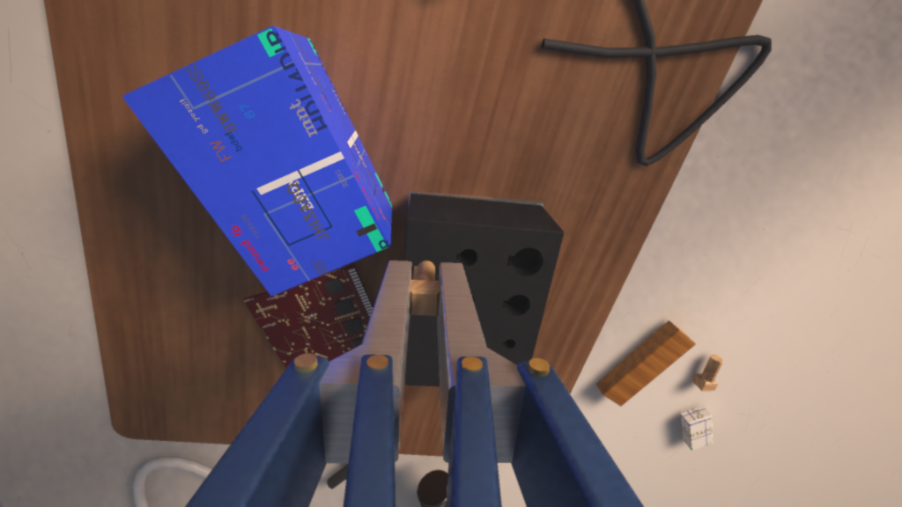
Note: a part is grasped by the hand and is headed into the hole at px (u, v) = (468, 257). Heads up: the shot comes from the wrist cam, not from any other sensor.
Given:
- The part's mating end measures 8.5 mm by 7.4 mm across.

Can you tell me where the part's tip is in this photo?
(426, 268)

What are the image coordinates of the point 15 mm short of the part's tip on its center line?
(425, 287)

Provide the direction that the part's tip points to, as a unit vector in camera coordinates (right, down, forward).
[-0.03, -0.43, 0.90]

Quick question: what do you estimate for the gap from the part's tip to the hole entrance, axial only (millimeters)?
13

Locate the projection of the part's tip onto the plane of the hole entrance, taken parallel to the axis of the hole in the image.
(426, 255)

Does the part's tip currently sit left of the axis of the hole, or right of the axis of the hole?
left

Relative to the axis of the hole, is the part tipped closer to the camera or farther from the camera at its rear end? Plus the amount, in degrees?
0 deg

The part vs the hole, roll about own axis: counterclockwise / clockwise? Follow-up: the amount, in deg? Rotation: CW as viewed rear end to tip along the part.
2 deg counterclockwise

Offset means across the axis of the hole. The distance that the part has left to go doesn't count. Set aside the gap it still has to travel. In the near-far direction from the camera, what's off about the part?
It's too near the camera.

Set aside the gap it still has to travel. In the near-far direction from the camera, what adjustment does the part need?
Move it farther from the camera.
